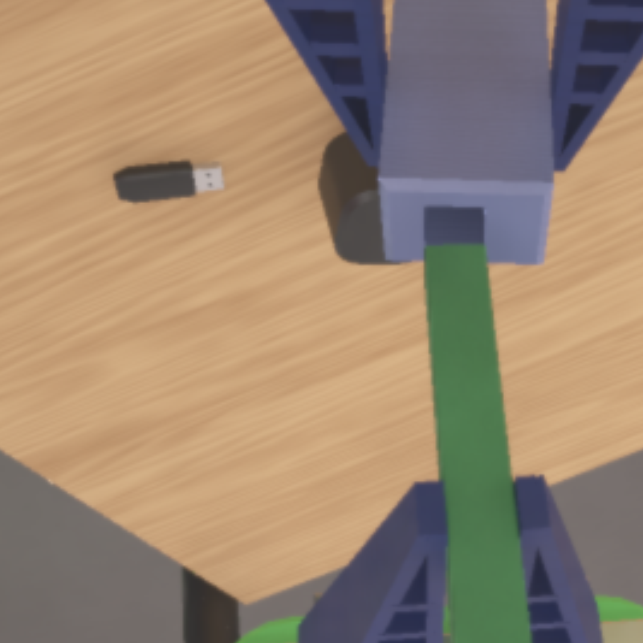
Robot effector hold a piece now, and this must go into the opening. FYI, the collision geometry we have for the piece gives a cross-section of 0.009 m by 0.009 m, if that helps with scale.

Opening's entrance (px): (454, 227)
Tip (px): (454, 263)
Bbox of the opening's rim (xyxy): [423, 205, 486, 248]
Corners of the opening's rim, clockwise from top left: (423, 205), (486, 207), (484, 248), (424, 247)
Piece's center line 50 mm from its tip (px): (484, 583)
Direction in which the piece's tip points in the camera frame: [-0.10, -0.87, 0.48]
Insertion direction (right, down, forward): [0.00, -0.86, 0.51]
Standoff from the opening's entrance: 7.0 mm
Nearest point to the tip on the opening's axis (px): (453, 263)
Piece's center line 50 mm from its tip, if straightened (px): (445, 580)
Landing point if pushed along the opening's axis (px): (455, 228)
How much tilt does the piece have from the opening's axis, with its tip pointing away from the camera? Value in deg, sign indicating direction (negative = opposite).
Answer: -1.5
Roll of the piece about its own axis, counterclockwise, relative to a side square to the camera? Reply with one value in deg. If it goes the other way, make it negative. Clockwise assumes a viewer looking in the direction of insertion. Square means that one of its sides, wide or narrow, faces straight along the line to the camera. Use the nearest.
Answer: -5.5
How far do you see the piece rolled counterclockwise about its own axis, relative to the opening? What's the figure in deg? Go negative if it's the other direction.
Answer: -1.9
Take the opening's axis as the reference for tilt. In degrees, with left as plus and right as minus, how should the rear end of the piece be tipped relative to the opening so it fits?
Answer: +5.6°
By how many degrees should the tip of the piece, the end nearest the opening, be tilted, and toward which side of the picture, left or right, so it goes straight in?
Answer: 5.6° to the right
